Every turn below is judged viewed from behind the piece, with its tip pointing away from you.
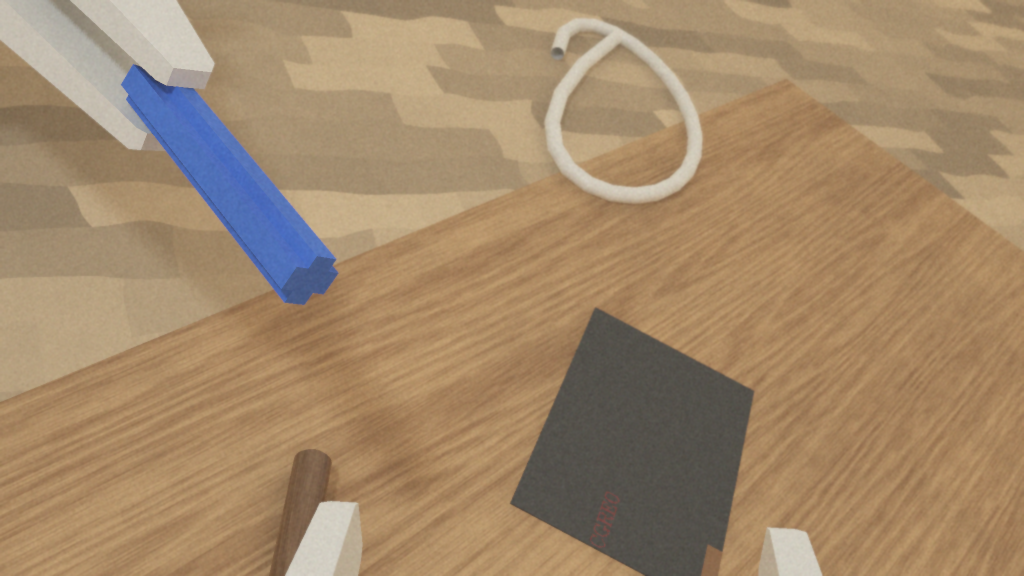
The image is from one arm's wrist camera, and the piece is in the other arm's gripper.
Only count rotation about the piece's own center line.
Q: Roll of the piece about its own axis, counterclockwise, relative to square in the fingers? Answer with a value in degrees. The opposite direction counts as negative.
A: 10
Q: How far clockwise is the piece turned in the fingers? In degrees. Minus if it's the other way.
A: -10
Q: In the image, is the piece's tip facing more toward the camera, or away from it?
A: Toward
